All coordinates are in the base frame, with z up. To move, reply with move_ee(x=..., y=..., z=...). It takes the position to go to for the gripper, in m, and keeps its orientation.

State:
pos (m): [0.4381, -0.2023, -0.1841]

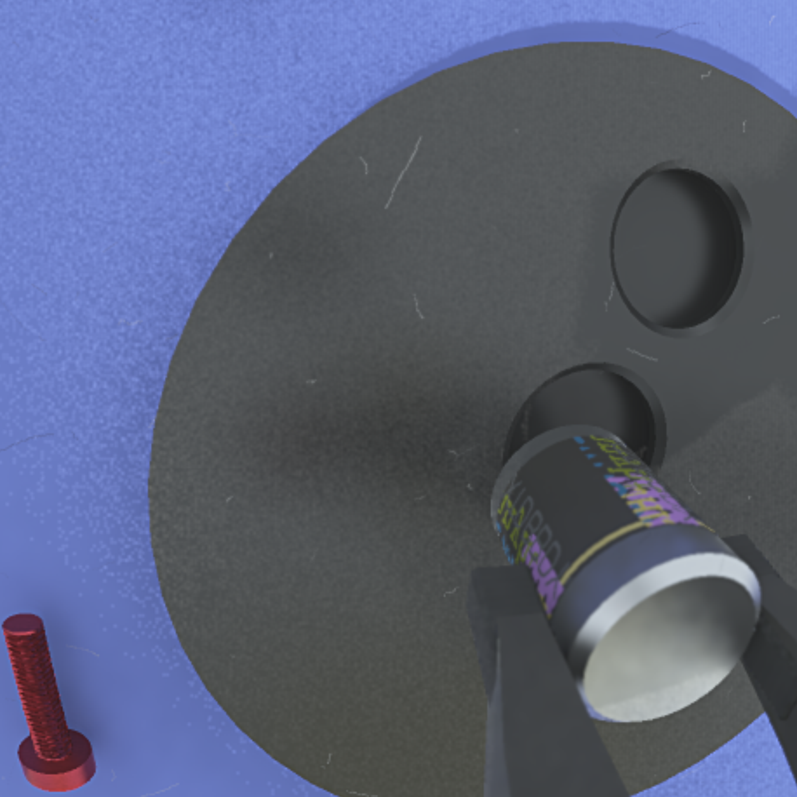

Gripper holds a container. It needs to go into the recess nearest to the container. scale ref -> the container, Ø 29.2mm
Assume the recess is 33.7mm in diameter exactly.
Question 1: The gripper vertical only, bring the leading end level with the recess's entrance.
move_ee(x=0.4381, y=-0.2023, z=-0.1923)
